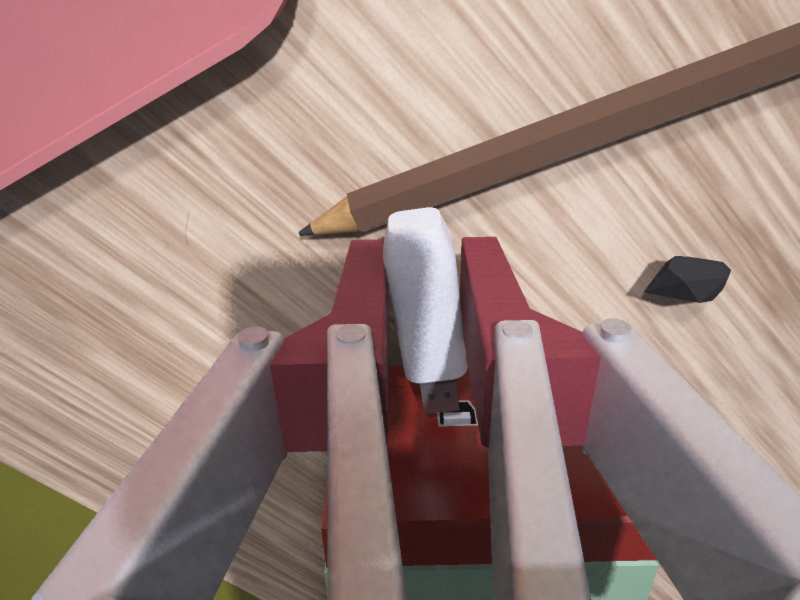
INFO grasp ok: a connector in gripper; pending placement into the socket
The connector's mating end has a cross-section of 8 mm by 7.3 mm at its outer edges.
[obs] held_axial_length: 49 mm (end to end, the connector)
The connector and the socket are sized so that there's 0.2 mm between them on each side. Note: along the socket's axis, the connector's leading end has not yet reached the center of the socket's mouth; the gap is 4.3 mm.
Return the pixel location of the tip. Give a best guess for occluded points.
x=441, y=401
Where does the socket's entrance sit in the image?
x=456, y=413
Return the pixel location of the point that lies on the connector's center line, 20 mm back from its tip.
x=431, y=337
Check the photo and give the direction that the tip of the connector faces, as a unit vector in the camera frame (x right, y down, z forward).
[0.14, 0.79, 0.59]
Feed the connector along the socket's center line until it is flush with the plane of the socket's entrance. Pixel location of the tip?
x=440, y=415
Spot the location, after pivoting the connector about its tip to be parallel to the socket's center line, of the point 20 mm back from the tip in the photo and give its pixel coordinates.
x=442, y=332
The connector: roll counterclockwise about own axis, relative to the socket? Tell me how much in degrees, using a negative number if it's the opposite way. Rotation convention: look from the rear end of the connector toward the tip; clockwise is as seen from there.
0
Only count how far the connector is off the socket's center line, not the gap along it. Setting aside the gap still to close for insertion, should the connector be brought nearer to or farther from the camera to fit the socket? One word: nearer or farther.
farther
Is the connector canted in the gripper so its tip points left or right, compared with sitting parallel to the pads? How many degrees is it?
7° right
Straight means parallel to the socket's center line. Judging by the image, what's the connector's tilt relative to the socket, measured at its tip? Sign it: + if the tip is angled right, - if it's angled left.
7°
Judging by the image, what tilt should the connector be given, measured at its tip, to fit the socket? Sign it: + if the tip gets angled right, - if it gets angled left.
-7°
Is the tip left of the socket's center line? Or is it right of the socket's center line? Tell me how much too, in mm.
3.8 mm left
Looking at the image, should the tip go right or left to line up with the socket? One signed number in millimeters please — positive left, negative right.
-3.8
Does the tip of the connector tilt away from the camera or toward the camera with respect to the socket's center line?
away
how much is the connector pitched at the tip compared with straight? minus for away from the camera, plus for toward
-5°
